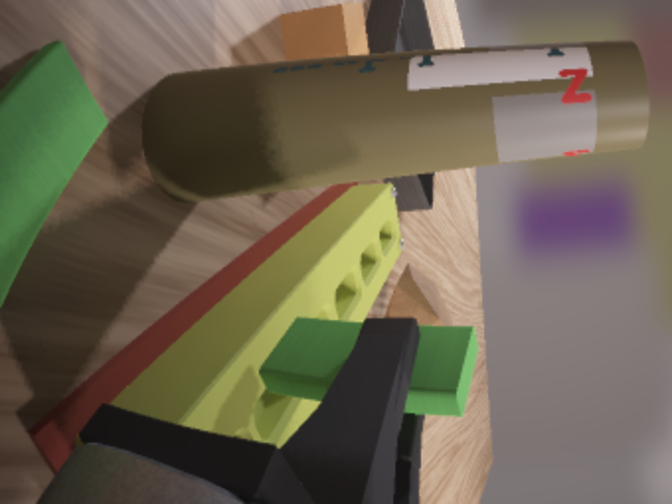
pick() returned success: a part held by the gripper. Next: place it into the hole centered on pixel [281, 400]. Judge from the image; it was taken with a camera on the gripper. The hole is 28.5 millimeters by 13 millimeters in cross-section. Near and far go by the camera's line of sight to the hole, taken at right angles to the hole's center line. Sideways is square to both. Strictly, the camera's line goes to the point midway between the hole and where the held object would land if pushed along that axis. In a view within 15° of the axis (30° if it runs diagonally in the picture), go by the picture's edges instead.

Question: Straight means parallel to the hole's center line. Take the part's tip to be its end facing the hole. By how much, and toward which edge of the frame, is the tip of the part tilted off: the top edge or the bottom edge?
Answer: 4° toward the top edge
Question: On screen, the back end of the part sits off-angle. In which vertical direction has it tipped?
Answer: Down
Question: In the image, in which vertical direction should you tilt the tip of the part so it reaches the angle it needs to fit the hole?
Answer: Down
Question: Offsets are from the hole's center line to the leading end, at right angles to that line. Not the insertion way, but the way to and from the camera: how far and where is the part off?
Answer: 14.7 mm too close to the camera
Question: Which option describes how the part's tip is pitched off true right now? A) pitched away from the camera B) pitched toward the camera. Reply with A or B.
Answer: A
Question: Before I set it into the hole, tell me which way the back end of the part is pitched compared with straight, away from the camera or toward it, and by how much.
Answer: Toward the camera by 5°
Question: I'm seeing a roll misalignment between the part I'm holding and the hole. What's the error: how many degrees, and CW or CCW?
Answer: 8° CCW
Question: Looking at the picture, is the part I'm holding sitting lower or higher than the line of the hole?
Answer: higher
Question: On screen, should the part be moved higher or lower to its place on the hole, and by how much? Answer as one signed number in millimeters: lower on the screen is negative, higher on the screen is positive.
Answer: -13.9 mm
